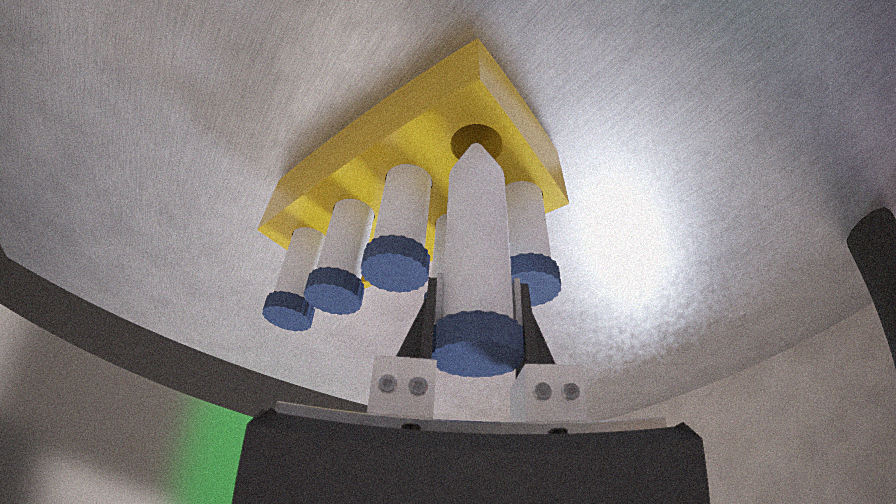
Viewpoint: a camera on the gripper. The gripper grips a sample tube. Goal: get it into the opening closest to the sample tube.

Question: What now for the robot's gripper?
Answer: It's lined up and straight, so guide it straight in.

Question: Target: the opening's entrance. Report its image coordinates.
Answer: [476, 145]

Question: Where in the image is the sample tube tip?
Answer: [476, 148]

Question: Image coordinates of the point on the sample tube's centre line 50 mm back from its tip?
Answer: [477, 229]

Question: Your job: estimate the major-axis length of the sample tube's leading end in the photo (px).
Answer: 13 px

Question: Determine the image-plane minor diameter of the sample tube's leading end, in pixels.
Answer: 10 px

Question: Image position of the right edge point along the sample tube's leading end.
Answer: [482, 148]

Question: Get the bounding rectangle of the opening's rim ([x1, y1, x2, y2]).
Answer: [450, 123, 502, 165]

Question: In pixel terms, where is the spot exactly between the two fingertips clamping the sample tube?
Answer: [477, 283]

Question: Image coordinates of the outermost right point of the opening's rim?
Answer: [502, 145]

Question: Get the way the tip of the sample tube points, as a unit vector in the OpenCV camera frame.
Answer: [0.05, -0.79, 0.61]

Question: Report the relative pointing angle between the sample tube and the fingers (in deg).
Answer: 0°

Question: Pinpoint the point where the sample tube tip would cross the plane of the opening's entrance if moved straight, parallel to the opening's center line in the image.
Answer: [476, 145]

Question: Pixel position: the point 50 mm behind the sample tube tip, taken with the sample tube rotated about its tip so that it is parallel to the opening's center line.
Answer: [476, 230]
